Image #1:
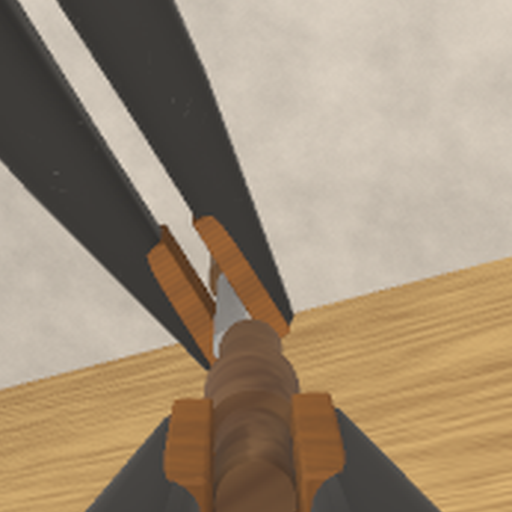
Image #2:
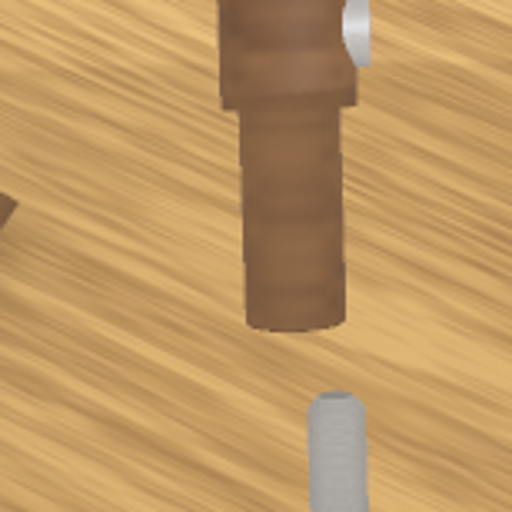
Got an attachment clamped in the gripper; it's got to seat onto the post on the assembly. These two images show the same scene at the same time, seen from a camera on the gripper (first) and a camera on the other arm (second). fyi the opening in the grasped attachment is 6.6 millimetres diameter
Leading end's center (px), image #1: [250, 350]
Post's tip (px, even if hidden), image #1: [230, 349]
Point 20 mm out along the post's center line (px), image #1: [229, 384]
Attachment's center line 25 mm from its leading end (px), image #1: [252, 397]
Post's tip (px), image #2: [335, 395]
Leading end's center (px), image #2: [296, 322]
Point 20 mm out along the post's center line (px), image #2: [330, 206]
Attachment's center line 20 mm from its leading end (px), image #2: [290, 132]
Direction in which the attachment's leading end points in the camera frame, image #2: [0.03, 1.00, 0.06]
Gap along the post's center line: 7.9 mm
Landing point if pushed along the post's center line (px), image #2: [298, 396]
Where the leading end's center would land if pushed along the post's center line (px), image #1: [250, 337]

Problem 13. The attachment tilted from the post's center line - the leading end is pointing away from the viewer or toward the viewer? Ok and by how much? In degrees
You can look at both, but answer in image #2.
0°

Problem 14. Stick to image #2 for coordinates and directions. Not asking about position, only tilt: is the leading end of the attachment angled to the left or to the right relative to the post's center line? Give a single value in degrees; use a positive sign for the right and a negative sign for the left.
0

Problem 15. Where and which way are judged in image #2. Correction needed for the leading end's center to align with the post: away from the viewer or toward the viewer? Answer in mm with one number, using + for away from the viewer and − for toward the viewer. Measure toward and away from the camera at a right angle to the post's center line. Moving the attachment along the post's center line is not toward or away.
-0.1

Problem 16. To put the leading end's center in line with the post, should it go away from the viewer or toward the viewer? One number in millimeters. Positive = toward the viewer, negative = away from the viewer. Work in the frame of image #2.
0.1
